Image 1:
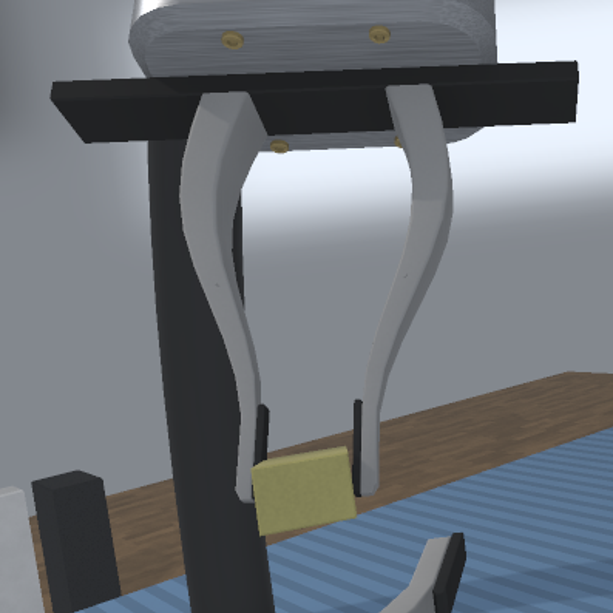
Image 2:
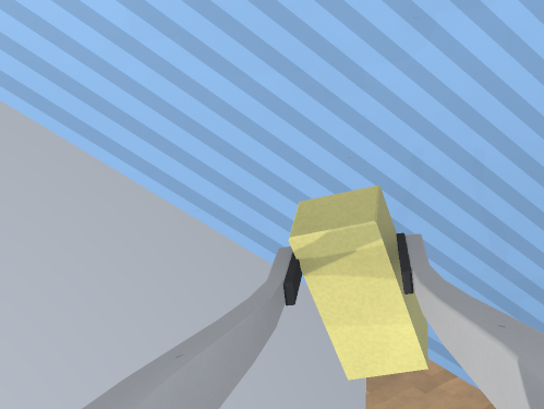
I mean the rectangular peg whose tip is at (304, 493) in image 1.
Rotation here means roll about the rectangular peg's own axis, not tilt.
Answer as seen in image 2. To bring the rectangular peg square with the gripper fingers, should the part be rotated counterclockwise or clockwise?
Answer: Counterclockwise
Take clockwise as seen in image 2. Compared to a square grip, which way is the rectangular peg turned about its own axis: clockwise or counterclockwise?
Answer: Clockwise
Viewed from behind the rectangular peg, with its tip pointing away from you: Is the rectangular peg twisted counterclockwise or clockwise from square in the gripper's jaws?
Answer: Clockwise
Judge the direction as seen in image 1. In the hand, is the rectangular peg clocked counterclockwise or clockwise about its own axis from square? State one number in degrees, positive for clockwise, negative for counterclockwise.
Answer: -6
